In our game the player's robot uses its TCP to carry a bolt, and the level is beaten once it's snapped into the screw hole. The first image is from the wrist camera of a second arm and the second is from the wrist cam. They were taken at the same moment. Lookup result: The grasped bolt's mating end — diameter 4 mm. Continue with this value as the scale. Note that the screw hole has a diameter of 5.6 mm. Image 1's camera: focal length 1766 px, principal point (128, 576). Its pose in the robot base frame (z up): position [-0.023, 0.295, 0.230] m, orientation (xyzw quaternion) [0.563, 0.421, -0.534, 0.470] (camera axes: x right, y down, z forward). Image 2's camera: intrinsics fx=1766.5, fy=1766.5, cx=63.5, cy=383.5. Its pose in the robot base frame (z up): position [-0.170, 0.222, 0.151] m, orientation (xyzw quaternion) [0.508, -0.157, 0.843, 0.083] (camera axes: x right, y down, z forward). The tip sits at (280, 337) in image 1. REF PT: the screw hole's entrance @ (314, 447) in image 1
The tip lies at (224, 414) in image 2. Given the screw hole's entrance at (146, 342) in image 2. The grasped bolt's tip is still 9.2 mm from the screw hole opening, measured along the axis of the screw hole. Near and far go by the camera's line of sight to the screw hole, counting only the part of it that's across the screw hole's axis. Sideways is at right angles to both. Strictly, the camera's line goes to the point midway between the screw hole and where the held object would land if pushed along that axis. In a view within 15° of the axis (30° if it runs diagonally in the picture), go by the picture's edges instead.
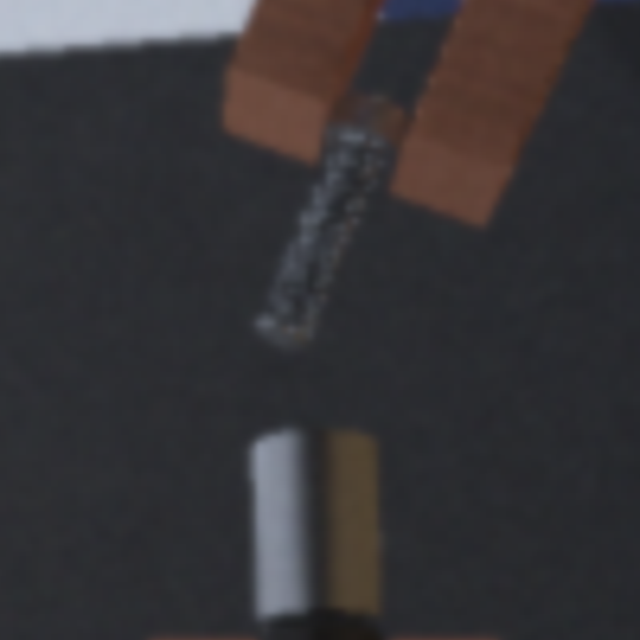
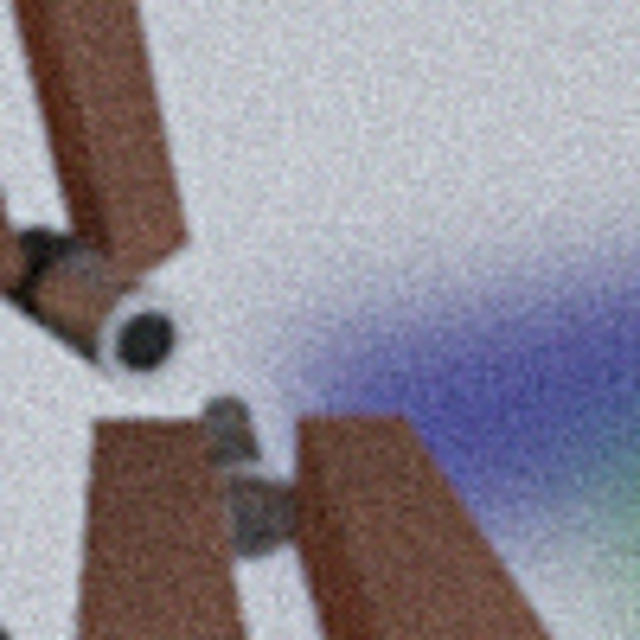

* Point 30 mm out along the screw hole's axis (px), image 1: (306, 51)
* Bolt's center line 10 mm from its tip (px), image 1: (331, 218)
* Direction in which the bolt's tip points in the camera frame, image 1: [-0.39, 0.90, -0.19]
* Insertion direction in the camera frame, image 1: [0.00, 0.98, -0.20]
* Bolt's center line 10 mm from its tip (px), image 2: (238, 468)
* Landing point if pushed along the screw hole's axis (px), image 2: (169, 377)
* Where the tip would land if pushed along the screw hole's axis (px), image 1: (283, 460)

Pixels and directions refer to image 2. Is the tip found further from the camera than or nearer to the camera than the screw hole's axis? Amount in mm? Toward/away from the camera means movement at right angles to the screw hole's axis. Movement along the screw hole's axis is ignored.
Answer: 3.6 mm further

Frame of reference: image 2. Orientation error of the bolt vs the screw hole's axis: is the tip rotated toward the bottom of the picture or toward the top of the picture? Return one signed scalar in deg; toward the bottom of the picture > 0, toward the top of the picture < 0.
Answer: -15

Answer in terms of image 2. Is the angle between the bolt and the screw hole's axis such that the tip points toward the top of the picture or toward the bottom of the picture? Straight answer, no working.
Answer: Up

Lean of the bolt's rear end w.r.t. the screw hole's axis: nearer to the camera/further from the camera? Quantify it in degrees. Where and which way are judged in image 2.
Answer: 18 degrees nearer

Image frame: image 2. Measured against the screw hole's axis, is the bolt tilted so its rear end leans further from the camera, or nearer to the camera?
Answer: Nearer

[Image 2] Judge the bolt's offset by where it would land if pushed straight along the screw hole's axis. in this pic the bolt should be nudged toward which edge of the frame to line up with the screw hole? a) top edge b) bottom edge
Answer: a

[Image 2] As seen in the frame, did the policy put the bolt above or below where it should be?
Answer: Below
